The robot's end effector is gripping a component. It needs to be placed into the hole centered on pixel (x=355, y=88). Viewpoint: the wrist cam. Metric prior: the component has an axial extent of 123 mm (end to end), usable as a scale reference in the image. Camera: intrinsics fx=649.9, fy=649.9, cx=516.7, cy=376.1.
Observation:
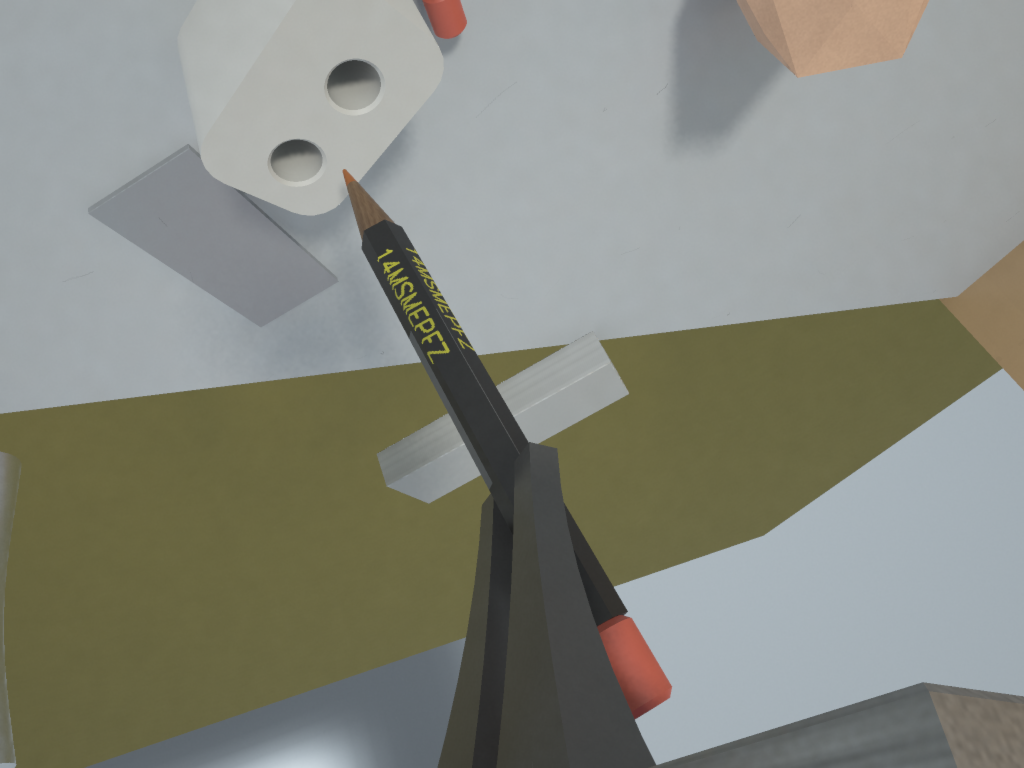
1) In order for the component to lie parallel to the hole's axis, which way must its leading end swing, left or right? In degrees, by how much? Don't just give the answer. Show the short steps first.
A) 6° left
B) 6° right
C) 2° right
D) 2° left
Leading end at (344, 170)
50 mm back along its center line: (433, 330)
If it were straight, that would be at (408, 340)
The difference has a component of 27.2 px right
At about 5.31 px/mm, that's 27.2 / 5.31 = 5.1 mm
Its tail end leans asin(5.1 / 50) = 6° that way, so its leading end points left
Answer: B
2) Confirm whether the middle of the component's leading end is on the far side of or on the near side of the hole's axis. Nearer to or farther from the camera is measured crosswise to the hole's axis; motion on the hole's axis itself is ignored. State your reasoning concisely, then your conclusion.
Leading end at (344, 170), hole at (355, 88)
Gap along the axis ≈ 10.8 mm
Pushed straight in, it lands at (333, 141)
Its miss has a component of 42.9 px to the far side
Scale that way ≈ 3.94 px/mm
Offset = 42.9 / 3.94 = 10.9 mm
Answer: Far side
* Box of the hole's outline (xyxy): [328, 62, 381, 112]
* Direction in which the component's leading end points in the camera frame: [-0.46, -0.75, 0.47]
